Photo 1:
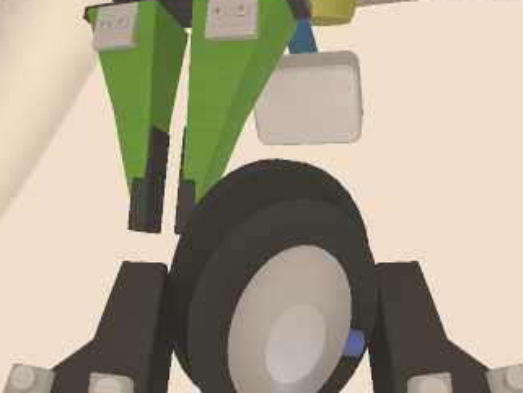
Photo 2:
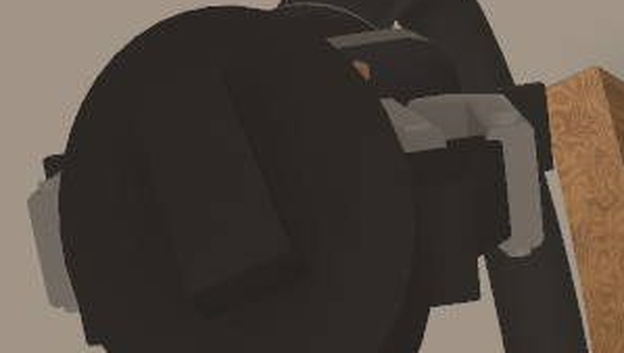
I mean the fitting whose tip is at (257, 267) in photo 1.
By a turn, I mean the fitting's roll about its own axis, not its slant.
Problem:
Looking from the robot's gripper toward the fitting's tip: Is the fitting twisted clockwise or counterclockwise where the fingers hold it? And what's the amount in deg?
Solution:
Clockwise, 15.3°
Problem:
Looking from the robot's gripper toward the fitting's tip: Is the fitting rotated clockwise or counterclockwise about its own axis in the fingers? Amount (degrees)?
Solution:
Clockwise, 15.3°
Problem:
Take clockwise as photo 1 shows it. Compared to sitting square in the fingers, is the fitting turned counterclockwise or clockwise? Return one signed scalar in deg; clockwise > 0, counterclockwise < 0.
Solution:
15.3
